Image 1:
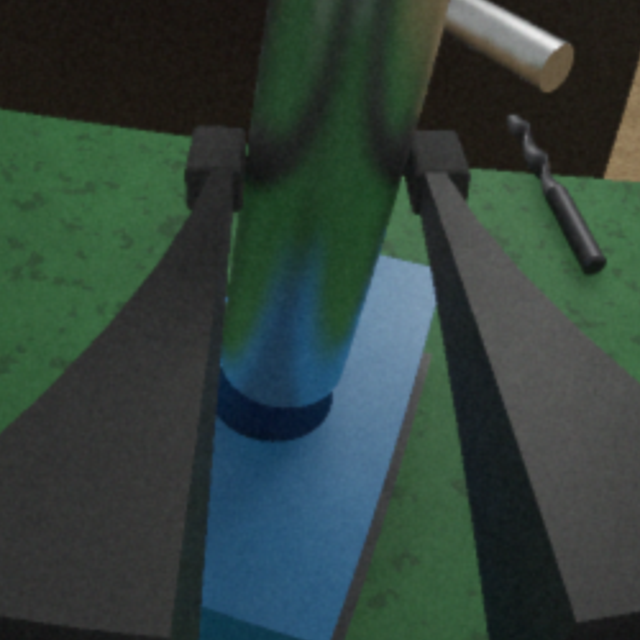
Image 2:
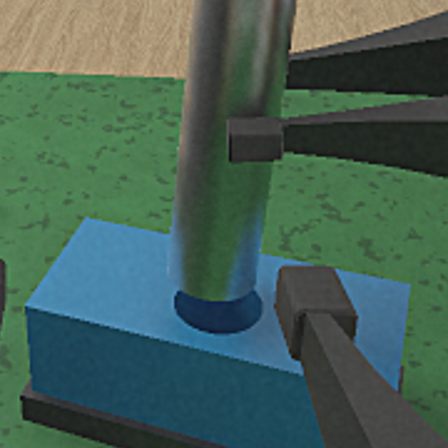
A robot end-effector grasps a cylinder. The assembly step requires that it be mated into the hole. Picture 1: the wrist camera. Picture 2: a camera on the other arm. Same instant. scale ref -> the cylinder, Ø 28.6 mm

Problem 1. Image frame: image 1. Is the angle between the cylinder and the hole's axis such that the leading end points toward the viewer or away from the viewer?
away
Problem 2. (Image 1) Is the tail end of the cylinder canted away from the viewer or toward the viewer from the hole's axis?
toward
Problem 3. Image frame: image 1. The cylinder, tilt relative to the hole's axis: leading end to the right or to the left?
left
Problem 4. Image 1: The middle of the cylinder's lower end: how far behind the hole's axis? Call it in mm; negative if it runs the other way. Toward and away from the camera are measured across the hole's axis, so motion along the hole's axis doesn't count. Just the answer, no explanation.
2.6
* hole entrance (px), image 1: (271, 393)
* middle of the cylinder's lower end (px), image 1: (281, 356)
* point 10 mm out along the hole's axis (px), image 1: (274, 366)
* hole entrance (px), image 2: (218, 303)
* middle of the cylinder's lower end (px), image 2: (211, 273)
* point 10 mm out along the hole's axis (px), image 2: (219, 279)
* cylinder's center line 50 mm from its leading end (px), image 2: (228, 134)
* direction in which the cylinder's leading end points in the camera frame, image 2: [-0.04, 0.90, 0.43]
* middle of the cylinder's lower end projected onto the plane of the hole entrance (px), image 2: (210, 300)
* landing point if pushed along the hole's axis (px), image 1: (278, 385)
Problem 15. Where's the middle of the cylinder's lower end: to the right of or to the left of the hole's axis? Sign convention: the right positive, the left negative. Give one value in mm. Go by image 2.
-2.6
